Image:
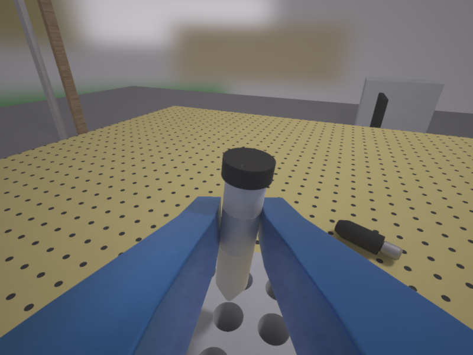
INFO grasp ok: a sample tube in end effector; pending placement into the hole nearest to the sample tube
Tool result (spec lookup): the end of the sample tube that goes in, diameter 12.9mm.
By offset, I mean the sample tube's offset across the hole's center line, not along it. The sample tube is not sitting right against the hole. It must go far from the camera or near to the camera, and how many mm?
Near to the camera, by 1.5 mm.
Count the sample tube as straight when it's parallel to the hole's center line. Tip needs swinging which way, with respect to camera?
Toward the camera.
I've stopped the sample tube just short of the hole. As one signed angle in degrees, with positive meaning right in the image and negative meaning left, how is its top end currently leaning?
5°
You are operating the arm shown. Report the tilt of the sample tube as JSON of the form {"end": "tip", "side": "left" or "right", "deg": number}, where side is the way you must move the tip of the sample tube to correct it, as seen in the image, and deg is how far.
{"end": "tip", "side": "right", "deg": 5}
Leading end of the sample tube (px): [228, 297]
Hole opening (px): [228, 316]
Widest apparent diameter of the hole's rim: 31 px
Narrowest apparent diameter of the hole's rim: 30 px
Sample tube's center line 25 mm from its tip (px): [234, 256]
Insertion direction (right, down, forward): [-0.01, 0.88, 0.47]
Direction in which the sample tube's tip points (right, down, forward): [-0.10, 0.86, 0.50]
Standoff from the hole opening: 10.2 mm
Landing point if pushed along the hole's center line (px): [229, 312]
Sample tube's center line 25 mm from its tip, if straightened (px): [228, 254]
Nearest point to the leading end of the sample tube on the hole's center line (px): [228, 300]
